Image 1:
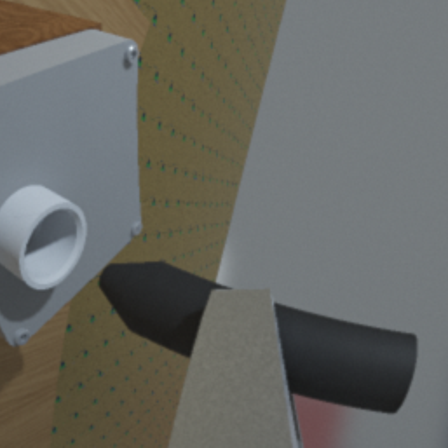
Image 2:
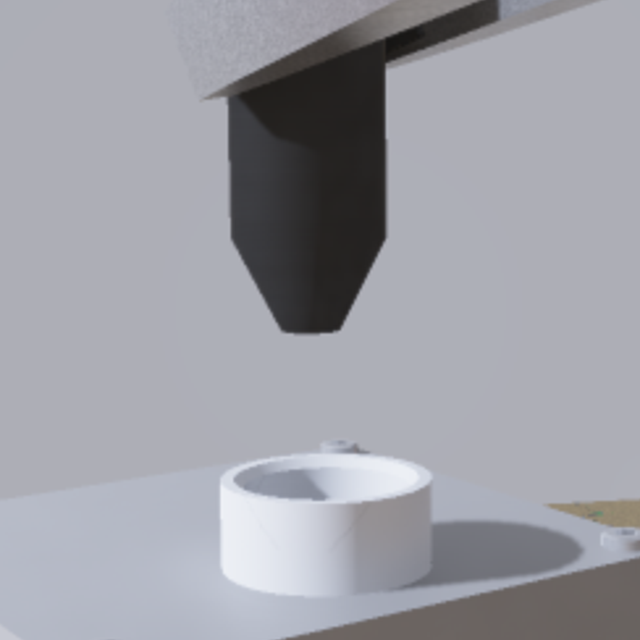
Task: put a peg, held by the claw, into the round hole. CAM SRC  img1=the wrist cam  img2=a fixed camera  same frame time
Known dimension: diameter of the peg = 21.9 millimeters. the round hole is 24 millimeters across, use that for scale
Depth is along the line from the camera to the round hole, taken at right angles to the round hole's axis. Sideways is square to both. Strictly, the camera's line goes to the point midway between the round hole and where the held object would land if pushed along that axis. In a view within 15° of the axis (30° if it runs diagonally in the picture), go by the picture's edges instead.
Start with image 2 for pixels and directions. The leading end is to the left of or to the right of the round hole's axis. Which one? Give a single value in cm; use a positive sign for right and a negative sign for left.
-0.18
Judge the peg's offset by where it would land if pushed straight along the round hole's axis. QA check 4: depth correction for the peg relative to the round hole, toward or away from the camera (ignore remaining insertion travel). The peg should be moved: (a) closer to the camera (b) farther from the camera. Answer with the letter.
b
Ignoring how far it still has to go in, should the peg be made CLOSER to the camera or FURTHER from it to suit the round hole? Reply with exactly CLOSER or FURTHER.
FURTHER
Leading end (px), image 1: (107, 276)
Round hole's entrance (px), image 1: (55, 247)
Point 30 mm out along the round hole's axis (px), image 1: (136, 292)
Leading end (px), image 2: (310, 330)
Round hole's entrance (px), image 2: (325, 477)
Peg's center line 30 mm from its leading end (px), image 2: (306, 115)
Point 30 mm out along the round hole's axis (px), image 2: (322, 270)
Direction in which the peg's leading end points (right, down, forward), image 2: [0.02, 0.99, 0.12]
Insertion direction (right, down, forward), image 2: [0.01, 0.99, 0.14]
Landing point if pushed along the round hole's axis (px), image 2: (313, 482)
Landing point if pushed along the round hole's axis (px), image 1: (49, 242)
